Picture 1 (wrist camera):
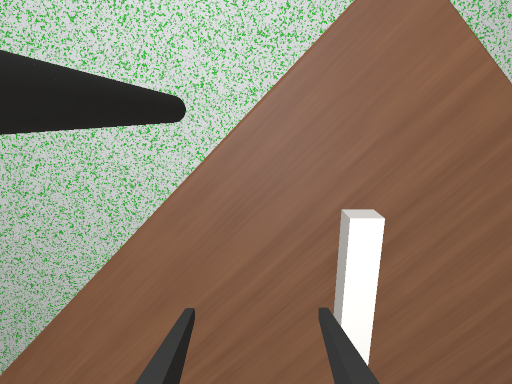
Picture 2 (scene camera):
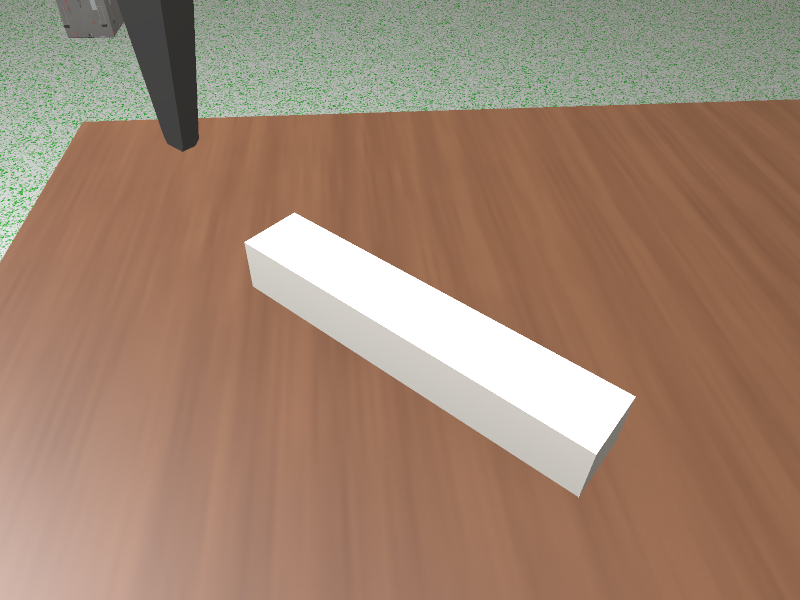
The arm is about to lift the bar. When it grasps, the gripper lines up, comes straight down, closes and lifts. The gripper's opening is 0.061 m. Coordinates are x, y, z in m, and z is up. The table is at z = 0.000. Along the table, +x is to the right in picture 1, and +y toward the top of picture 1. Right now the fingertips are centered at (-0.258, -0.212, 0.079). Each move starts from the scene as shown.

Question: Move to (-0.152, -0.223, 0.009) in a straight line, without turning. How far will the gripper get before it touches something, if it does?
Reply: About 0.111 m

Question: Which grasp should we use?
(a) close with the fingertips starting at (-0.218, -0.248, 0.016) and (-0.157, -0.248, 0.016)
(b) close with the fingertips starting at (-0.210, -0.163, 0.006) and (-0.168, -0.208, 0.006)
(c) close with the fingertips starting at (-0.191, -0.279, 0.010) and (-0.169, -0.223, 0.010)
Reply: (a)

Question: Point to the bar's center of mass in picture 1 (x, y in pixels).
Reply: (354, 295)

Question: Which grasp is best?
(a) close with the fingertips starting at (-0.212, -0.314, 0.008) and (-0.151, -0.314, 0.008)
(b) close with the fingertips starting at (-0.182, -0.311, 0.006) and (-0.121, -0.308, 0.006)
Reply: (a)

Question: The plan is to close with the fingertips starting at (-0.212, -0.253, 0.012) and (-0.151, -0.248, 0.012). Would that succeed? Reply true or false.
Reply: true

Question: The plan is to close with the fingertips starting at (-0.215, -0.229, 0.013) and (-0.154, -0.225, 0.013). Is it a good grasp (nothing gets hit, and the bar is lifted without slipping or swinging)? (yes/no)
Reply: yes

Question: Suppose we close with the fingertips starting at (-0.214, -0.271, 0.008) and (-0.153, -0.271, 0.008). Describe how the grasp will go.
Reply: It's held firmly, and lifts cleanly.

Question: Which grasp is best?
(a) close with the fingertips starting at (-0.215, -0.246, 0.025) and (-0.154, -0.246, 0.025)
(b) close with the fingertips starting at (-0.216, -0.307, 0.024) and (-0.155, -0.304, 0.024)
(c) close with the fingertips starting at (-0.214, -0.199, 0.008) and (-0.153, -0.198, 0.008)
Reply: (c)
